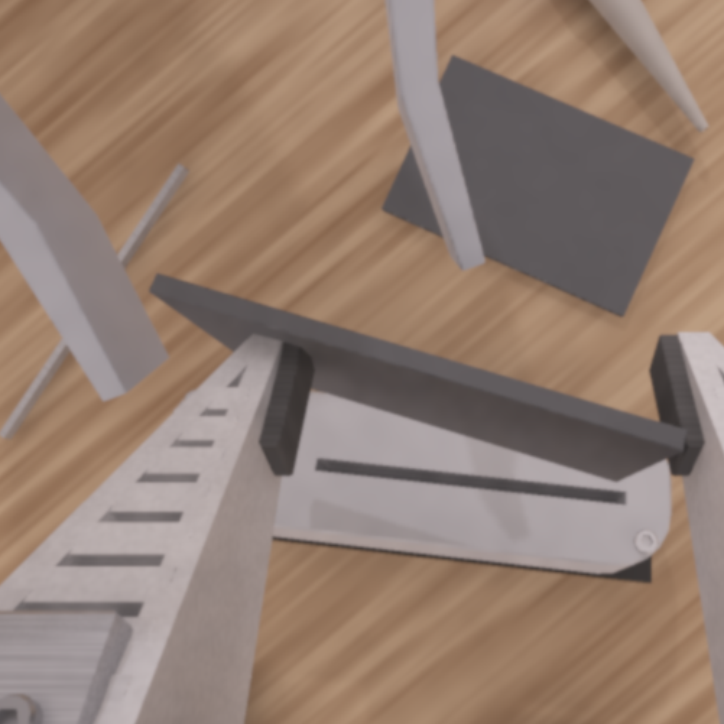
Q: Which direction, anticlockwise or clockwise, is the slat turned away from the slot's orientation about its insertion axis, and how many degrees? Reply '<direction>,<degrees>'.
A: clockwise,11

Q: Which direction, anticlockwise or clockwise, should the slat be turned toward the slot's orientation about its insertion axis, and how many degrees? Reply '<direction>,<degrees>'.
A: anticlockwise,11

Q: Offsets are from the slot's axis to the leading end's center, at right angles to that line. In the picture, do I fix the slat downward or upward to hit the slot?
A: Fix it downward in the picture.

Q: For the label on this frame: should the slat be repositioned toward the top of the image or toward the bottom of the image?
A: Bottom

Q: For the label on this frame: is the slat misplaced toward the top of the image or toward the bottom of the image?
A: Top

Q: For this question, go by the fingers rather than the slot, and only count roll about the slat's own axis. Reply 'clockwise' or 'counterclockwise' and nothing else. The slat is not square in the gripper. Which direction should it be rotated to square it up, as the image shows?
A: counterclockwise

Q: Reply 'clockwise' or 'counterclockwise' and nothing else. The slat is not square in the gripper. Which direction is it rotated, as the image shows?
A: clockwise

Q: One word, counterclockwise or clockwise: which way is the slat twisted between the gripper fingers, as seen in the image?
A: clockwise

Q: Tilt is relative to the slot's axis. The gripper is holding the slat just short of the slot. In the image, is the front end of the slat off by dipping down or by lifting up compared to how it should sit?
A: up

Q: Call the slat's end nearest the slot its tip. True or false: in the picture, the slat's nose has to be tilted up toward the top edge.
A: False

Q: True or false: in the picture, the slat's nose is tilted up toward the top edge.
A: True

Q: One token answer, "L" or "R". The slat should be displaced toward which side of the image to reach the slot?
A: R

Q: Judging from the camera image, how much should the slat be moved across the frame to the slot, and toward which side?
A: 5 mm toward the right

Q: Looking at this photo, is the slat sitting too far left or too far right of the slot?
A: It's sitting too far left.
